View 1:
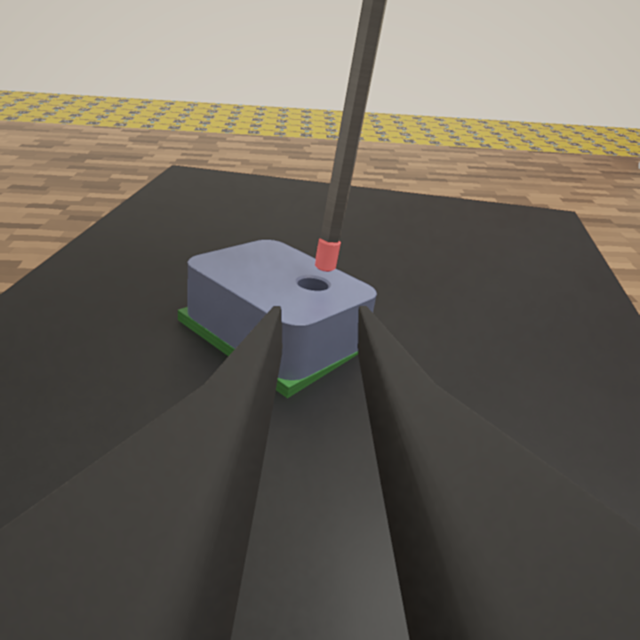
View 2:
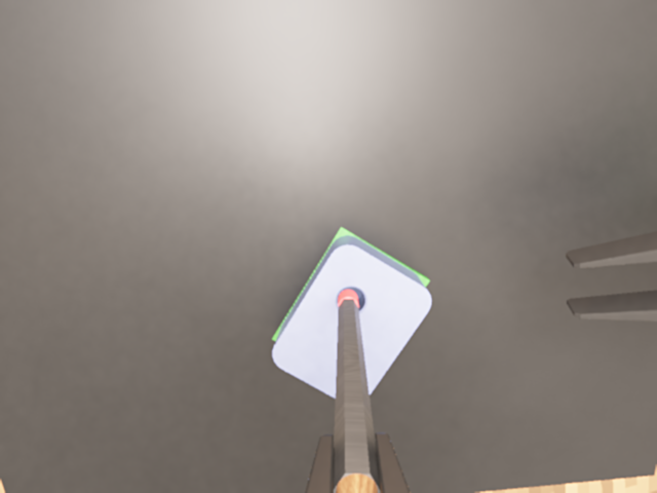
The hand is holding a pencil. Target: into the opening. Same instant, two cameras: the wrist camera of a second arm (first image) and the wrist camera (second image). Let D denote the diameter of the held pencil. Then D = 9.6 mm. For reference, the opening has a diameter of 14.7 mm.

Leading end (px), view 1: (324, 268)
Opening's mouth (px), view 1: (313, 282)
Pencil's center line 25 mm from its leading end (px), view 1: (334, 216)
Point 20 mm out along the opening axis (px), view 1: (318, 242)
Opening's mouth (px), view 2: (351, 301)
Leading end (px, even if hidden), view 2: (347, 298)
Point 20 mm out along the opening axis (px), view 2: (352, 315)
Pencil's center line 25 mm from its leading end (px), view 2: (348, 315)
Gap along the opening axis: 7.5 mm
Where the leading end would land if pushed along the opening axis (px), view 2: (347, 293)
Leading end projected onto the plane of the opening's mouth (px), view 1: (322, 282)
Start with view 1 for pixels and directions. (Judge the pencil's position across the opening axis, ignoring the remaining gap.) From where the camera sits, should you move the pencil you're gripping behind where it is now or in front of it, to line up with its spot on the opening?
In front
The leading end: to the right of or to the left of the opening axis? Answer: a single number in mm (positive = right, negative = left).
4.3
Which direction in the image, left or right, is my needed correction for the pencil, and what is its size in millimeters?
Left, 4.3 mm
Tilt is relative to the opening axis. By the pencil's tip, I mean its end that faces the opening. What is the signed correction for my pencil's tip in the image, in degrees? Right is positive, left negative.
2°
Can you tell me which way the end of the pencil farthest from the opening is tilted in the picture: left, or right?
Right
